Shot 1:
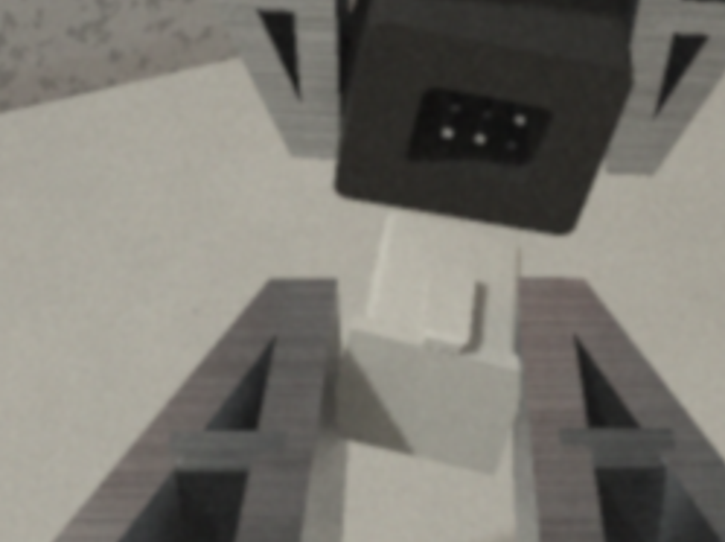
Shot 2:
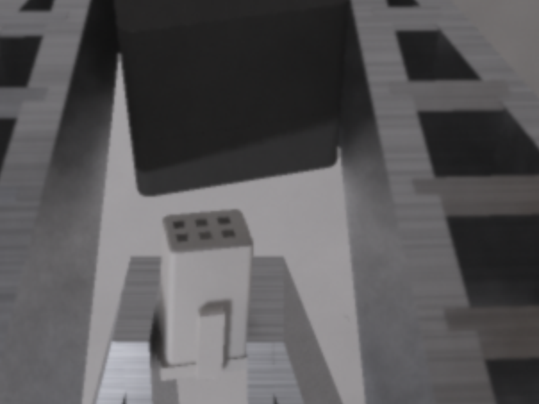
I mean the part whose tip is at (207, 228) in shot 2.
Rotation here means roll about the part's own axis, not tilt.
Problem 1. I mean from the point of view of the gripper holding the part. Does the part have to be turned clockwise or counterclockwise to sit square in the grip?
counterclockwise

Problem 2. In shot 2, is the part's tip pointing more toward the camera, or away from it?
toward

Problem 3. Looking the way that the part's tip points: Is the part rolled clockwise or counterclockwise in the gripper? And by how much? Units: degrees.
clockwise, 15°
